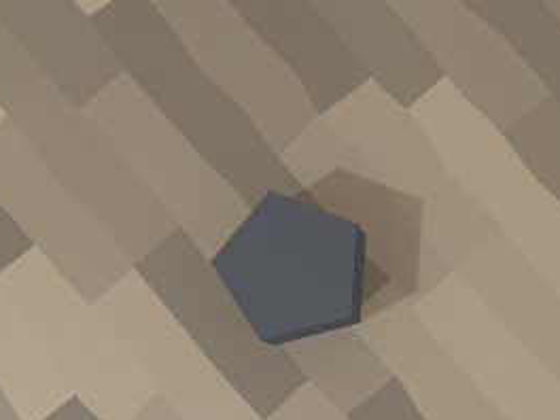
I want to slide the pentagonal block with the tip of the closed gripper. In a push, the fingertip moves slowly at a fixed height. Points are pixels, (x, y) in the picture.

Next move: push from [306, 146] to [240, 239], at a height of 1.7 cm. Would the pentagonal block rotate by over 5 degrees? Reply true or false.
true

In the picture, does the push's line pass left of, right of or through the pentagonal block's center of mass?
Left of it

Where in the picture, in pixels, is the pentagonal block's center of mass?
[295, 270]

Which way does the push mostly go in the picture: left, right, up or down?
down
